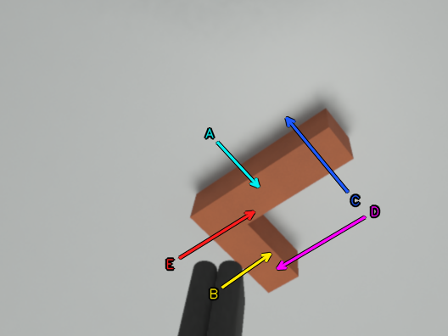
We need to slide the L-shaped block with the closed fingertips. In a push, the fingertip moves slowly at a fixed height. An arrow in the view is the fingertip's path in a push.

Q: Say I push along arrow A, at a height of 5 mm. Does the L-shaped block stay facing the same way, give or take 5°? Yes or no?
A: Yes
